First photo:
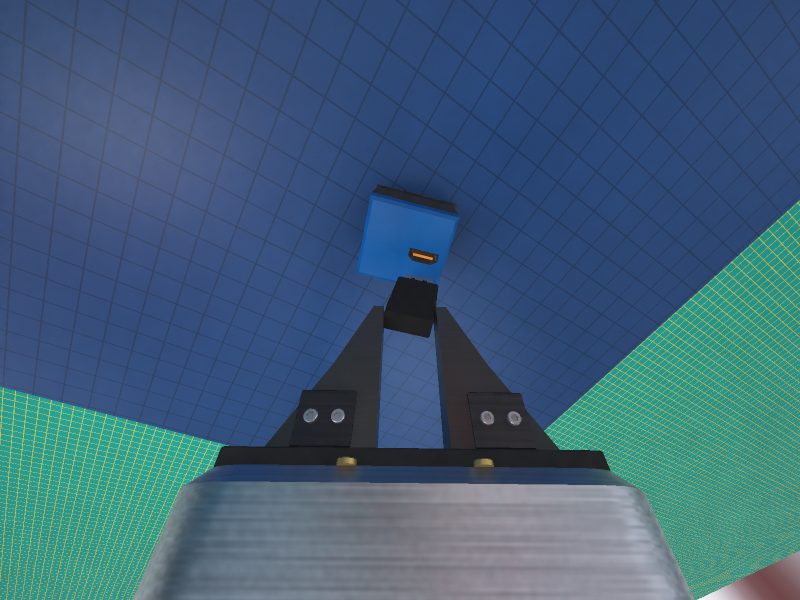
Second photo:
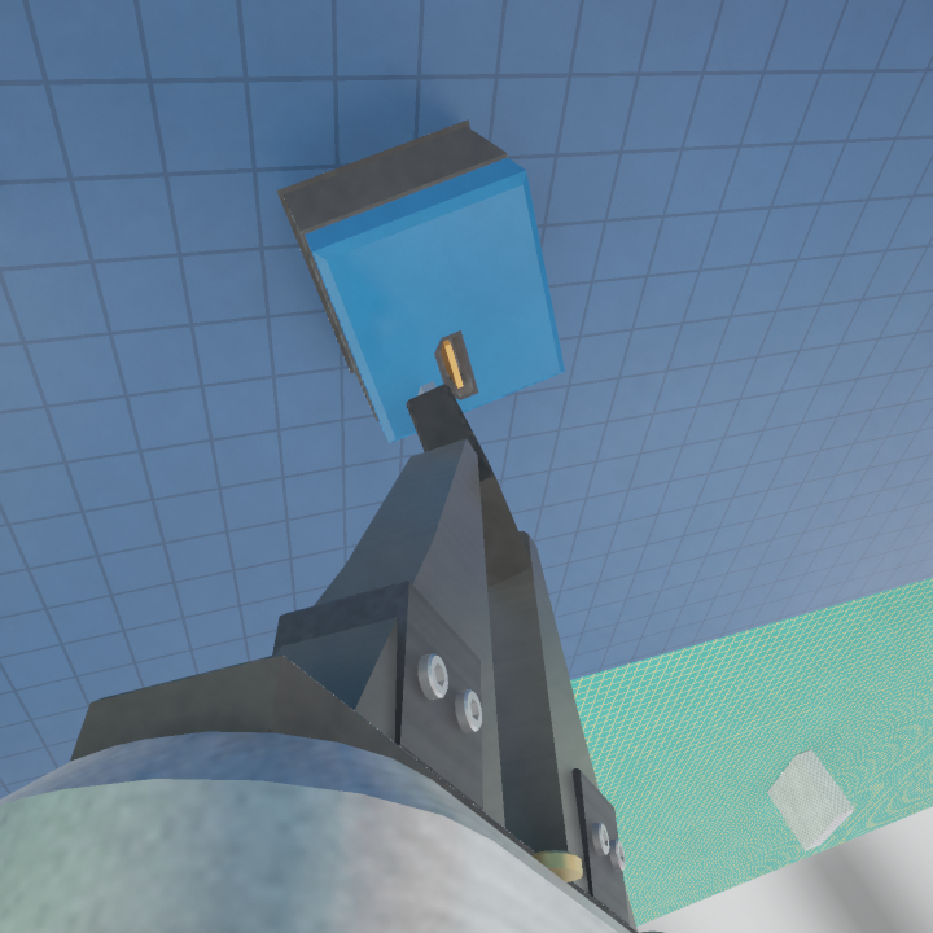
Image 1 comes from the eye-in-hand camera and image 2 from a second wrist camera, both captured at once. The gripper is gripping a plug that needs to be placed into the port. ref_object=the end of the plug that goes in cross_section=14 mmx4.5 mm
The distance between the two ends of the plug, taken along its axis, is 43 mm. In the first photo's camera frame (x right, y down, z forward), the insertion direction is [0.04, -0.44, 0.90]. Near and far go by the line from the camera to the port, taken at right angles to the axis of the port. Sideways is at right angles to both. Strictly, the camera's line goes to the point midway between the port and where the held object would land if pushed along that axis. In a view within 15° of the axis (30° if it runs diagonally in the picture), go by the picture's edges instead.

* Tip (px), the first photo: (419, 280)
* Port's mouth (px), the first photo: (422, 257)
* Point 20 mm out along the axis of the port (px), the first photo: (423, 269)
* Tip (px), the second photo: (435, 413)
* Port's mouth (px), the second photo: (455, 368)
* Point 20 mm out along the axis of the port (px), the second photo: (486, 414)
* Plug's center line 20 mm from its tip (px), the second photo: (457, 461)
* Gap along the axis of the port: 13.1 mm
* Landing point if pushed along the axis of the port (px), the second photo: (418, 383)
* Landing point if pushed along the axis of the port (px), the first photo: (418, 271)

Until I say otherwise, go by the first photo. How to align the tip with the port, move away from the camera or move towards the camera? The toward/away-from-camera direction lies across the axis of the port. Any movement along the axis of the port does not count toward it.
Towards

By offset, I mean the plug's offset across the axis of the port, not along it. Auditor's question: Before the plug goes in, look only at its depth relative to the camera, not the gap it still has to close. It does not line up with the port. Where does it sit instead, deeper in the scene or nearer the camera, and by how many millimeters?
Deeper in the scene, 8.3 mm

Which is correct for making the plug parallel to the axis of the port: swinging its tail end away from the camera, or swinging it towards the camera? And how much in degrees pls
1° towards

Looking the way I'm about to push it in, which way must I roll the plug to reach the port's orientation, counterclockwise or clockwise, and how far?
Clockwise, 5°.

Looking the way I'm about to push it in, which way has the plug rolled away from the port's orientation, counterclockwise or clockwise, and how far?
Counterclockwise, 5°.

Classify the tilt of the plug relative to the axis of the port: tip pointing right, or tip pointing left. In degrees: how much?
7° right

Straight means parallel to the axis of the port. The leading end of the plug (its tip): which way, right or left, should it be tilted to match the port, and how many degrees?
Left, 7°

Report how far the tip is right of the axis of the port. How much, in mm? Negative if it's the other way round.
-2.8

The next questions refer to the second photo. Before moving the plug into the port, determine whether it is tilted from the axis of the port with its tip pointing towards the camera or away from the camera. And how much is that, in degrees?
7° away

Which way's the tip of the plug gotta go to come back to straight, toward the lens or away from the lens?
Toward

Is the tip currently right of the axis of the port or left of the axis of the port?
Left

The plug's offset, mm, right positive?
-8.5 mm
